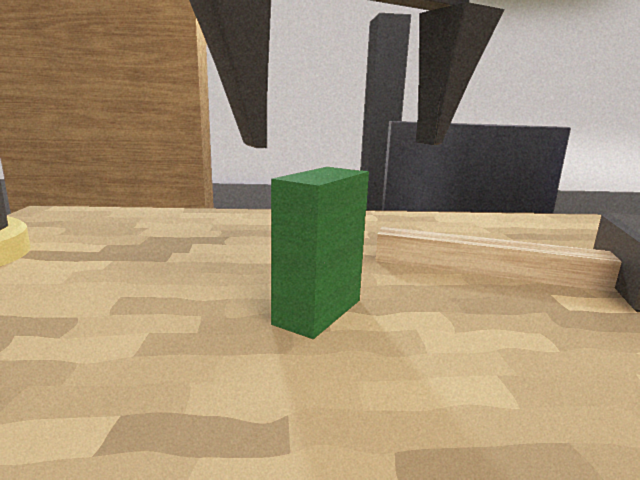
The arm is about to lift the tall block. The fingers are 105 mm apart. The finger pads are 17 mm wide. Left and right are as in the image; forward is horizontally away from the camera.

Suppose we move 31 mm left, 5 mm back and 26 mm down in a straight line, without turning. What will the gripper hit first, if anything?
Nothing
